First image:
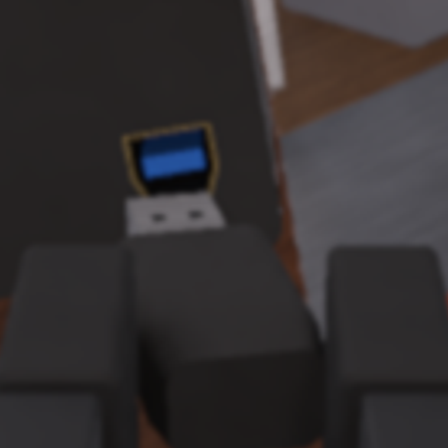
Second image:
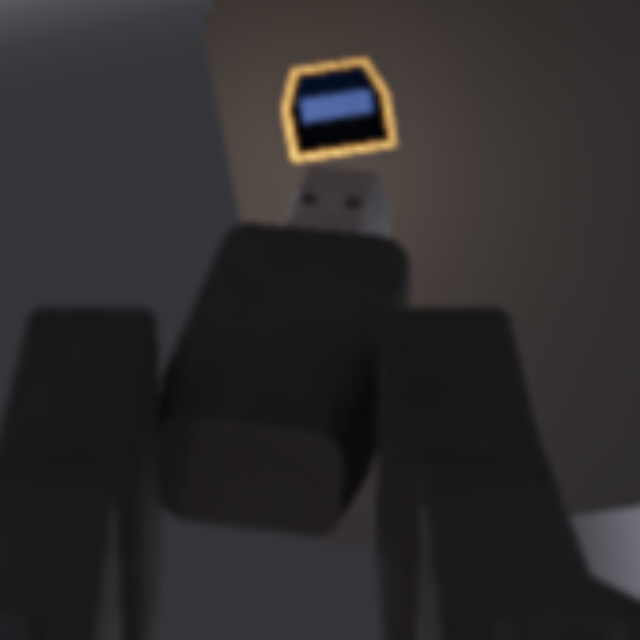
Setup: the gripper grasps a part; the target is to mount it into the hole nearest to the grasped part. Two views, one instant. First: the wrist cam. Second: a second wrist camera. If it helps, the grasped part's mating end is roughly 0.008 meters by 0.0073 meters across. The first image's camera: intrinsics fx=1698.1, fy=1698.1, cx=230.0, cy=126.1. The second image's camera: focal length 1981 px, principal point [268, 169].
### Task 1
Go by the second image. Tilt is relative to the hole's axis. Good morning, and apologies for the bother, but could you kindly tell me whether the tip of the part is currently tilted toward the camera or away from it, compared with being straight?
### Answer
Toward
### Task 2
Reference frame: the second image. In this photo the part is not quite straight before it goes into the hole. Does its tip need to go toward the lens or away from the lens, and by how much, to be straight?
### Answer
Away from the lens, 5°
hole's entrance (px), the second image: [336, 108]
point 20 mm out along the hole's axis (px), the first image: [171, 252]
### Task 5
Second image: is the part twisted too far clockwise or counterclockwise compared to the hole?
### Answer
clockwise
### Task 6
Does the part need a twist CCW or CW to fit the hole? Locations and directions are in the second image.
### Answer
It needs a 10° twist CCW.
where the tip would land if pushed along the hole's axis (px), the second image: [340, 123]
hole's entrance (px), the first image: [173, 166]
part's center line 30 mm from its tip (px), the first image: [229, 364]
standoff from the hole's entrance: 18.1 mm
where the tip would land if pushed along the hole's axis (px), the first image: [170, 154]
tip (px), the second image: [343, 206]
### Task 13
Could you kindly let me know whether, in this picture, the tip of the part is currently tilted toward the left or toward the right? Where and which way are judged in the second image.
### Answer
The tip is tilted toward the right.
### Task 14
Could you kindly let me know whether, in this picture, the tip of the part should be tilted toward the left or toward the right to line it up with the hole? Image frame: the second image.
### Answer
The tip should be tilted toward the left.
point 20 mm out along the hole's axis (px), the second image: [339, 199]
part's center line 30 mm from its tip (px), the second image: [269, 414]
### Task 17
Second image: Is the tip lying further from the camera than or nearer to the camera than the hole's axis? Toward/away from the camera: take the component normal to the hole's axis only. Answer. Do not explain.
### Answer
further
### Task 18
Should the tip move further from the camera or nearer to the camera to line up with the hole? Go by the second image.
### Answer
nearer
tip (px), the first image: [168, 230]
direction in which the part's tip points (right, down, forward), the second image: [0.20, -0.47, 0.86]
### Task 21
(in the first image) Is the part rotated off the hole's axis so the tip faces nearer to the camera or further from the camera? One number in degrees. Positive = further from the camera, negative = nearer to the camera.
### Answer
5
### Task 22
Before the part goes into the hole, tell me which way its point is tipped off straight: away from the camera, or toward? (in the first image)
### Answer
Away
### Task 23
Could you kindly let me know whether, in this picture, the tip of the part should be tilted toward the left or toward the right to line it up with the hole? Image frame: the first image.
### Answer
The tip should be tilted toward the right.
